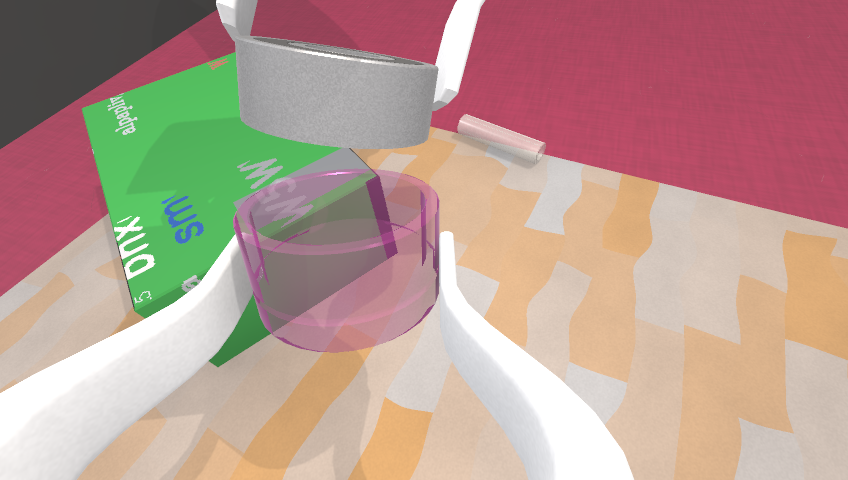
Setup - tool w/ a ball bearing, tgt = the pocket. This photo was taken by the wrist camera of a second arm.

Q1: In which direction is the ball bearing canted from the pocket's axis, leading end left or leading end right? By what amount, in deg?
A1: left, 10°
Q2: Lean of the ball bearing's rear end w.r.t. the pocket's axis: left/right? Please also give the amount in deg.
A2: right, 10°
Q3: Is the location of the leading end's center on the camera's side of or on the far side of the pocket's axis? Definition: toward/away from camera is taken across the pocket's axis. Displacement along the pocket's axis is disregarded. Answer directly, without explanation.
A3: far side
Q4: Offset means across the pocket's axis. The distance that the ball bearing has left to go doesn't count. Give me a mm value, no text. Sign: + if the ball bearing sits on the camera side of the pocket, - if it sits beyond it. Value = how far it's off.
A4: -2.6
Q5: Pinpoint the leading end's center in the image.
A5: (339, 123)
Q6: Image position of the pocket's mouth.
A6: (340, 200)
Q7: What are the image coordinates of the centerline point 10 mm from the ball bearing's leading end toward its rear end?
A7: (342, 69)
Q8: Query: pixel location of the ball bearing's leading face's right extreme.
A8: (425, 132)
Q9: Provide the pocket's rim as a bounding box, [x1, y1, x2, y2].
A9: [248, 172, 424, 243]
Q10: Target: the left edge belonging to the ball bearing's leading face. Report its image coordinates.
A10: (241, 113)
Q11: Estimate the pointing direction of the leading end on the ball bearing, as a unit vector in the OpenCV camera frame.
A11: [-0.15, 0.89, 0.44]
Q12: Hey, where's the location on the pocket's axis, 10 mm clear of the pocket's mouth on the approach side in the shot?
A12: (334, 154)
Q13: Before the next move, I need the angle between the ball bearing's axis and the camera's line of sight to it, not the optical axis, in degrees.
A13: 78°
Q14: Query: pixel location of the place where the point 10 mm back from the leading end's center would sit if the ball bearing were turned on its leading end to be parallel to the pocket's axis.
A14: (333, 68)
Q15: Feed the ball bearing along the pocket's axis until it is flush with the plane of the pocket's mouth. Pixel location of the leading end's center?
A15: (348, 195)
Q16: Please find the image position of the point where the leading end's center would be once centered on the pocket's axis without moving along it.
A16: (330, 127)
